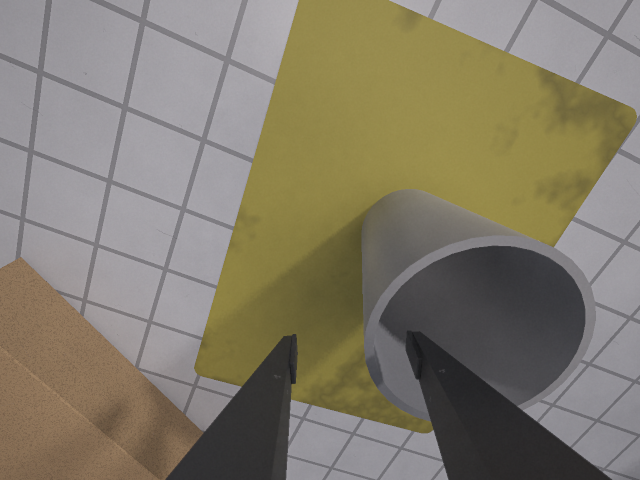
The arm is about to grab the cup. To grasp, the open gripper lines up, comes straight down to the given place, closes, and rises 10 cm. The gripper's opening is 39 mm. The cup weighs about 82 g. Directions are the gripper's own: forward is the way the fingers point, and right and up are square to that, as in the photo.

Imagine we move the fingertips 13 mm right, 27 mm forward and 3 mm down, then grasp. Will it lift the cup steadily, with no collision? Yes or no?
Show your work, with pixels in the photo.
Open fingertips: (330, 307) and (420, 304)
Their height above the table: 83 mm
Way in: clear.
The fingers overlap it by 27 mm from their tips.
Width at the pads: 4 mm
Once gripped, the pads press on it about 5° from head-on.
Weight: about 82 g
Center of mass: (430, 269), 38 mm horizontally from the middle of where it's gripped
The pads can hold that.
Answer: Yes
